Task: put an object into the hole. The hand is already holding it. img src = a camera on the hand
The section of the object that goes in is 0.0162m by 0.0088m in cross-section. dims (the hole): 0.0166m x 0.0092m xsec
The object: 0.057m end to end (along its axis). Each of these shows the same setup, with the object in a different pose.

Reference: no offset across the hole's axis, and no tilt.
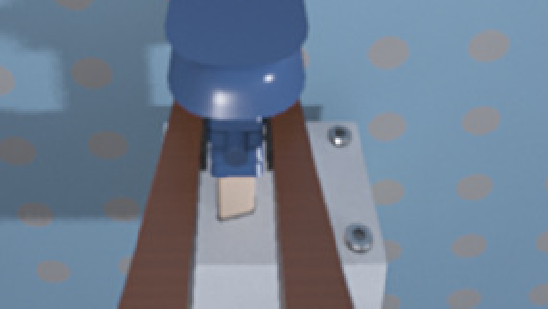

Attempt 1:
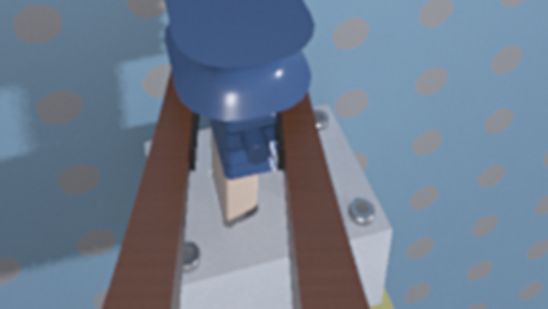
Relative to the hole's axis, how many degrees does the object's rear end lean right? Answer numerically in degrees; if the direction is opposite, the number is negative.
0
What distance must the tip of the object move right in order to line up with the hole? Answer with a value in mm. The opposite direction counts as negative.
0

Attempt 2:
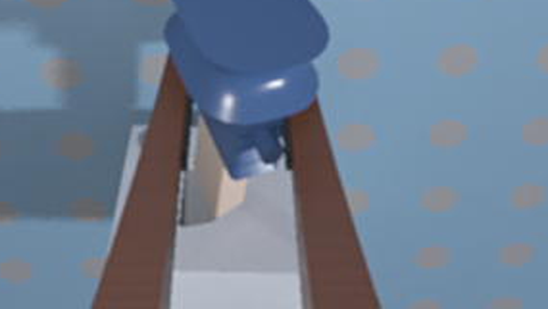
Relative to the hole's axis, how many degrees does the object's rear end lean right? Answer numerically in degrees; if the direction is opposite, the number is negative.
4
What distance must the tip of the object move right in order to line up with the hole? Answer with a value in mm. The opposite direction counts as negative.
-5

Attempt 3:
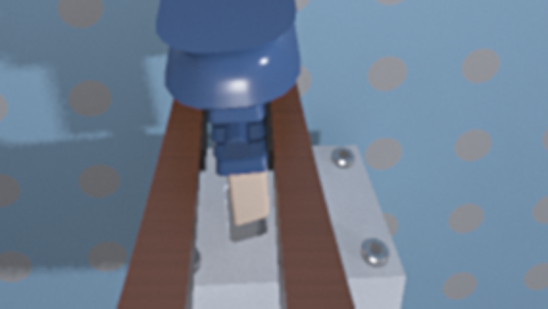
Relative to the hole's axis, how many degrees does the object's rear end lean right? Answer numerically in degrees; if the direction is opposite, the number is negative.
-9
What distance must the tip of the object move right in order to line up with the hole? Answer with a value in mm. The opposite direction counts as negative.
-1

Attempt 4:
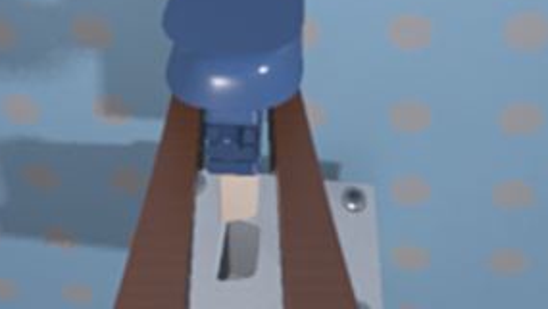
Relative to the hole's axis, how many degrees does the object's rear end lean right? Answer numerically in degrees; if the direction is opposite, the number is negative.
0
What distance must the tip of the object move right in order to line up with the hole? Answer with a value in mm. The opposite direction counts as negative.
0

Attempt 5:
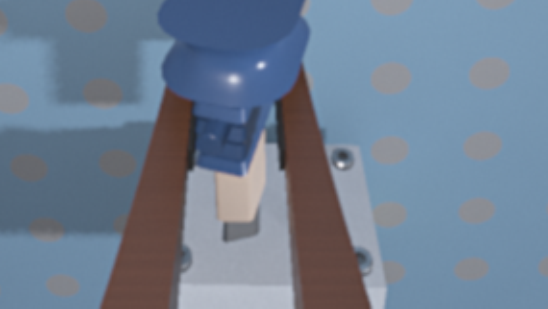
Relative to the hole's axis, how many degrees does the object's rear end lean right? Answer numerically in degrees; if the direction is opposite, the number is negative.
-1
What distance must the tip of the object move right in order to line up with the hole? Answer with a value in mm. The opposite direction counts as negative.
0

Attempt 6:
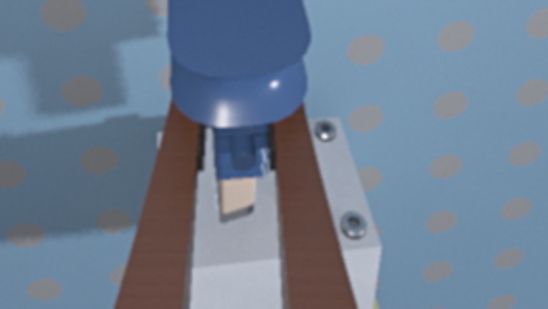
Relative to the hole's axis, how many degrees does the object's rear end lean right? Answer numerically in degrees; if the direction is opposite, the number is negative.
0
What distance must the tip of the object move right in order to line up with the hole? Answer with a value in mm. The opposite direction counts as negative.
0

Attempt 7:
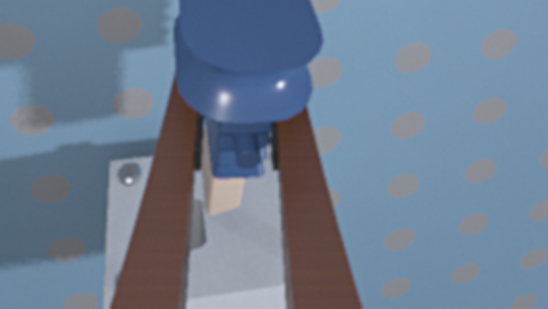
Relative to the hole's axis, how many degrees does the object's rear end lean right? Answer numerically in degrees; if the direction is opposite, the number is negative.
5
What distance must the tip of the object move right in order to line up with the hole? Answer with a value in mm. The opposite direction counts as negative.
-8
